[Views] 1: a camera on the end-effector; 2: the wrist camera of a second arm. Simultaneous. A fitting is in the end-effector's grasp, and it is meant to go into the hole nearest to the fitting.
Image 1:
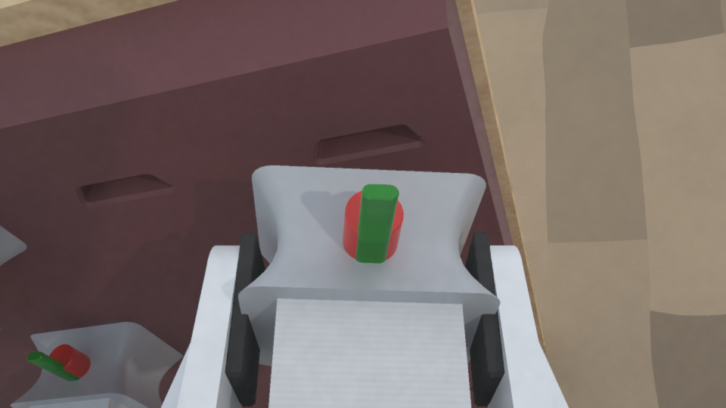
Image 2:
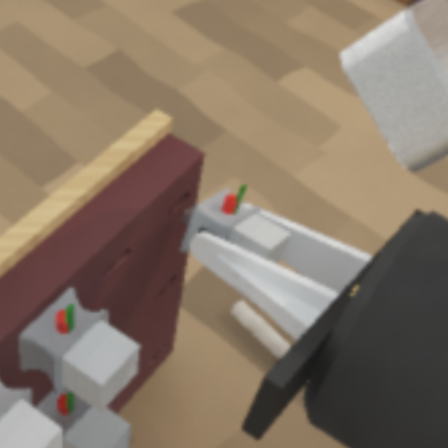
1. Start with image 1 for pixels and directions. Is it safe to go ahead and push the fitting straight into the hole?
Not yet. Turn the fitting 21° anticlockwise, as seen from its back end. Then push it straight in.
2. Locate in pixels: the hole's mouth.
x=365, y=144
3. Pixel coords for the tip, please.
x=364, y=178
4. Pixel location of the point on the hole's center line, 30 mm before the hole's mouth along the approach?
x=364, y=391
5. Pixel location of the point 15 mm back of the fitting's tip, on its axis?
x=364, y=296
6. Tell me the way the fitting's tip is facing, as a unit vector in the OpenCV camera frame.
[0.00, -0.83, 0.55]
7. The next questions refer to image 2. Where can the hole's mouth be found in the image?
x=178, y=204
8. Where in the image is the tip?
x=190, y=211
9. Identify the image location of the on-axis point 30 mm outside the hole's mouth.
x=252, y=247
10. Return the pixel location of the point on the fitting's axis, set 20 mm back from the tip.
x=239, y=239
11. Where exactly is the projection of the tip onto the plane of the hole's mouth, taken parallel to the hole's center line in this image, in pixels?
x=178, y=204
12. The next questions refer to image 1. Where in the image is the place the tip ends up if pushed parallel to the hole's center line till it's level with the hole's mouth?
x=364, y=144
